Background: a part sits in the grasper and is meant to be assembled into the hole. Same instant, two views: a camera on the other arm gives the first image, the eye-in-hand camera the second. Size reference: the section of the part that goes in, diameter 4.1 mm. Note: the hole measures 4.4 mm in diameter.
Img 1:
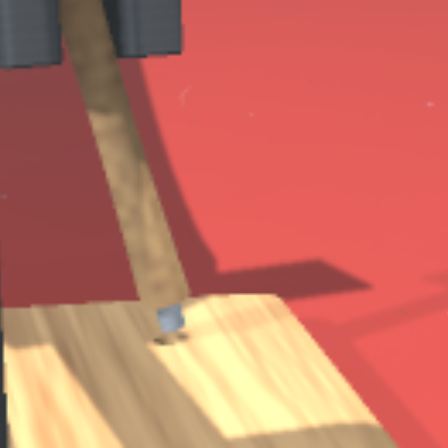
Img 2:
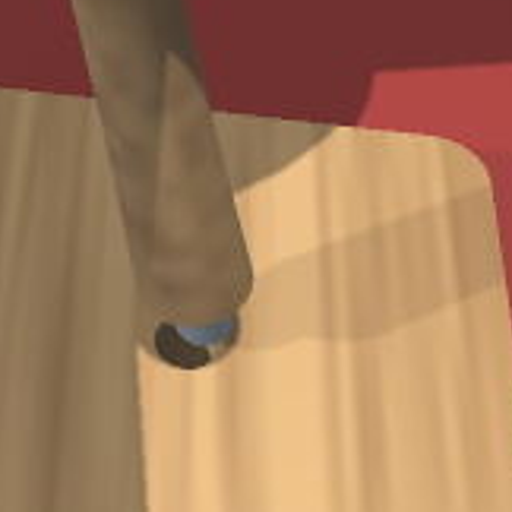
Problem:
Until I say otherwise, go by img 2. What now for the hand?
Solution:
Tilt the part's rear end 16° right and 3° towards the camera, pivoting on its tip. Shift the part 1.2 mm left. Then guide it straight in.
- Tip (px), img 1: (174,328)
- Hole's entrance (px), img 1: (167,341)
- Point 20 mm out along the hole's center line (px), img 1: (167,220)
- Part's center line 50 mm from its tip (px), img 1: (83,24)
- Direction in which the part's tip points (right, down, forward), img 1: [0.30, 0.89, 0.35]
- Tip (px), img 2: (205,325)
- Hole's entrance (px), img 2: (185,342)
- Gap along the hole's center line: 2.0 mm
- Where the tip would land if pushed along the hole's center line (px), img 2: (202,341)
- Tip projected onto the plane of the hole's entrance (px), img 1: (174,340)

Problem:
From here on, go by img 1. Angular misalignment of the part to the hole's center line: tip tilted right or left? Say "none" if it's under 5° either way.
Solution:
Right

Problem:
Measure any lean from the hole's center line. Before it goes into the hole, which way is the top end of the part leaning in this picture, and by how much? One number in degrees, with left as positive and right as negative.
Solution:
16°
